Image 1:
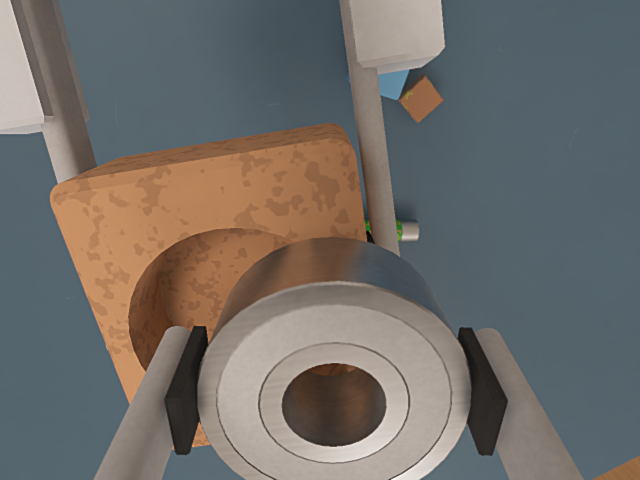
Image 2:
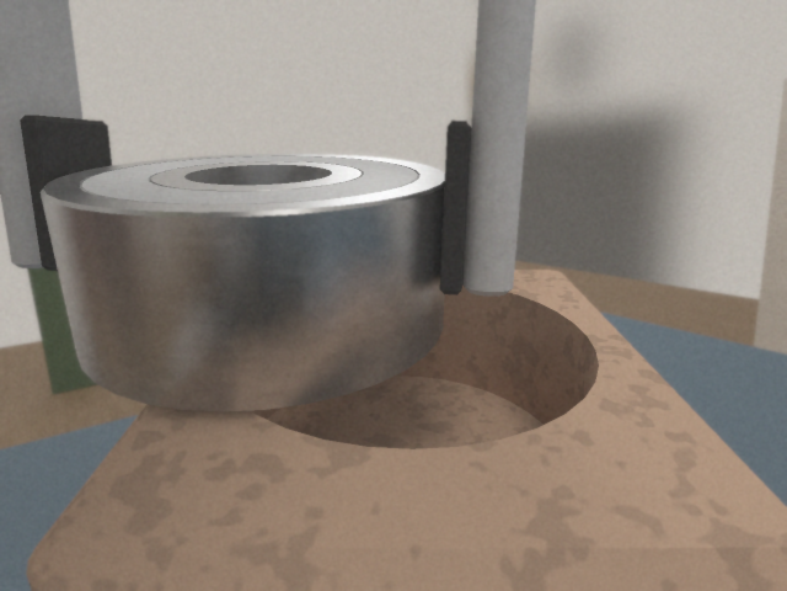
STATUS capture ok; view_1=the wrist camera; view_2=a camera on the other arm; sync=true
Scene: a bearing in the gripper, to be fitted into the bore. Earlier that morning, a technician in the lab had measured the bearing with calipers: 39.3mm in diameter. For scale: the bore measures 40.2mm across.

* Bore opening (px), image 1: (242, 334)
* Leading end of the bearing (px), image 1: (330, 341)
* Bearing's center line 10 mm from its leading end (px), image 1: (332, 378)
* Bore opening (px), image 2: (405, 336)
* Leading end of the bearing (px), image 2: (272, 316)
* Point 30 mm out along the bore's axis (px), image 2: (409, 34)
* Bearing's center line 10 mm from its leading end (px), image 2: (265, 231)
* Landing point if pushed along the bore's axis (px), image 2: (272, 324)
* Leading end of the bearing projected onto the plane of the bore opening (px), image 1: (330, 338)
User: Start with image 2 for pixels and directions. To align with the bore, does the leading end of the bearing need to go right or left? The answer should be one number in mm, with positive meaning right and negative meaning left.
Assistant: 15
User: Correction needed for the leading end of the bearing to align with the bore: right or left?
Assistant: Right
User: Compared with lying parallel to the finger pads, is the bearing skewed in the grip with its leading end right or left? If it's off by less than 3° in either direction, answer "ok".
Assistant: ok
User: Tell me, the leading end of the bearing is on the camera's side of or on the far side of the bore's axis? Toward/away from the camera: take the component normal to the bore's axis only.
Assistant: Far side
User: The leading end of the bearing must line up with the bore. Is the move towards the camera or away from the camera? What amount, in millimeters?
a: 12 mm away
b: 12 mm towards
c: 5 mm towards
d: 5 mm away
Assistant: c
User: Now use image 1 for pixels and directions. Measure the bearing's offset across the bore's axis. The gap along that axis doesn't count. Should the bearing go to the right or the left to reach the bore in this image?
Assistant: The left
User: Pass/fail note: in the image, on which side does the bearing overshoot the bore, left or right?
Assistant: Right
